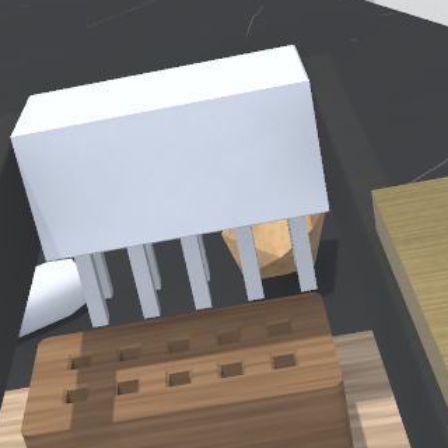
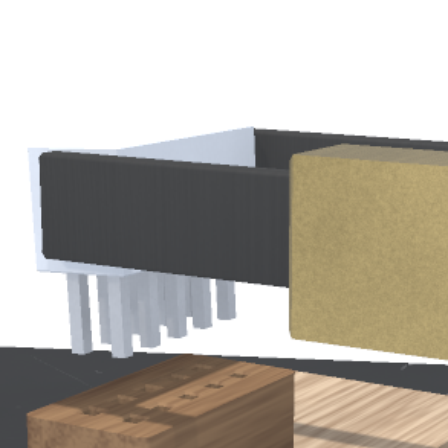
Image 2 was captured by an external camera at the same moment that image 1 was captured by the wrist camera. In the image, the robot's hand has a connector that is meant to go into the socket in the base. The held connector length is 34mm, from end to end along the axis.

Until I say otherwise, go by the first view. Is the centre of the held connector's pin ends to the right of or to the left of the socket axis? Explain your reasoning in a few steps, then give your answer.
Lower end at (203, 290), socket at (178, 359)
Gap along the axis ≈ 7.9 mm
Pushed straight in, it lands at (212, 331)
Its miss has a component of 39.5 px to the right
Scale that way ≈ 6.37 px/mm
Offset = 39.5 / 6.37 = 6.2 mm
So: Right

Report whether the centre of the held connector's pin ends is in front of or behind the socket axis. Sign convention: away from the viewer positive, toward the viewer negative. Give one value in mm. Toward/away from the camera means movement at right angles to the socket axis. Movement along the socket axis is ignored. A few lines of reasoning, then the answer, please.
The first view: lower end at (203, 290), socket at (178, 359)
The second view: lower end at (157, 334), socket at (167, 391)
Let g be the gap along the axis, d the offset away from the first view's camera, and s the offset to the right in the first view
s ≈ 6.2 mm
In the first view it looks 9.3 mm out along the axis: 0.8 g + 0.6 d - 0.02 s = 9.3
In the second view it looks -1.7 mm across the axis (right is positive): -0.89 d + 0.45 s = -1.7
Solving: g = 8.0 mm, d = 5.0 mm
So: 5.0

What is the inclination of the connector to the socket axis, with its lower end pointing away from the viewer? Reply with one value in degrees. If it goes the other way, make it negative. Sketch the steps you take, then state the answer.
Lower end at (203, 290)
30 mm back along its center line: (164, 112)
If it were straight, that would be at (163, 117)
The difference has a component of 4.8 px away from the viewer
At about 2.68 px/mm, that's 4.8 / 2.68 = 1.8 mm
Its back end leans asin(1.8 / 30) = 3° that way, so its lower end points toward the viewer
So: -3
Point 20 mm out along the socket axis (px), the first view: (151, 251)
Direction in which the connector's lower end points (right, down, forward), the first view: [0.20, 0.91, 0.37]
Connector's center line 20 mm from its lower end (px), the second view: (151, 218)
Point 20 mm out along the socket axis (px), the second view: (167, 274)
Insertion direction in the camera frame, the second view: [-0.02, 0.96, 0.27]
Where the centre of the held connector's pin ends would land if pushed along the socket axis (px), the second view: (158, 379)

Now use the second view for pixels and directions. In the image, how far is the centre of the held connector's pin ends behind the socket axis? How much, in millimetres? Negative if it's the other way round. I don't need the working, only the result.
7.8

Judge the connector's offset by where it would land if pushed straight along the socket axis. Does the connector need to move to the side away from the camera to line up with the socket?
No
